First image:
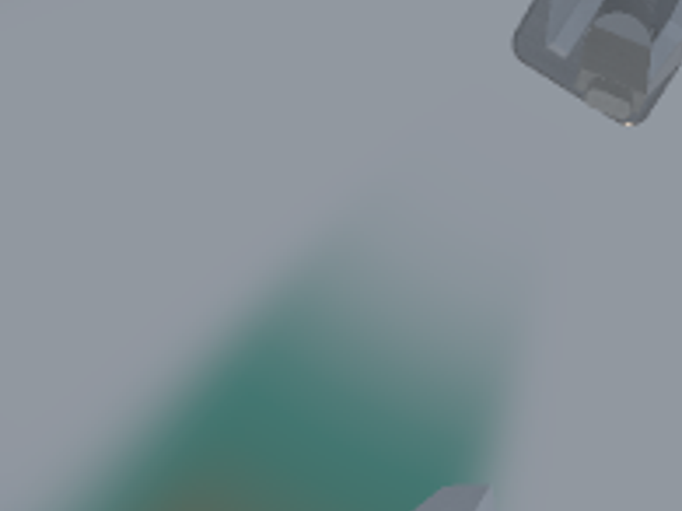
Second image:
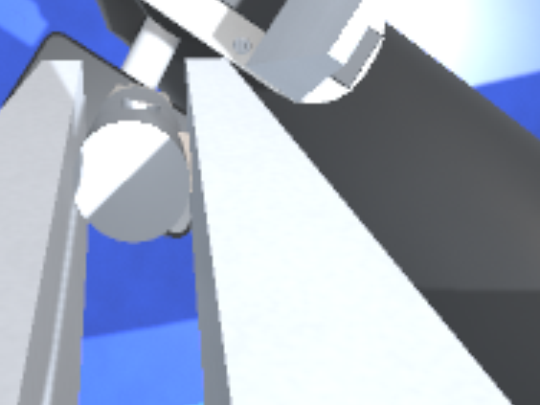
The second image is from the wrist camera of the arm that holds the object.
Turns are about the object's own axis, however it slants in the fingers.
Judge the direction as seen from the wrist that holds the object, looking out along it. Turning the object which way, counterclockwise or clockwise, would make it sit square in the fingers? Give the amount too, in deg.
Counterclockwise, 10°
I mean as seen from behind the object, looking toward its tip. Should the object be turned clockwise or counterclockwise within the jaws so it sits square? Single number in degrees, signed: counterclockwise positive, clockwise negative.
10
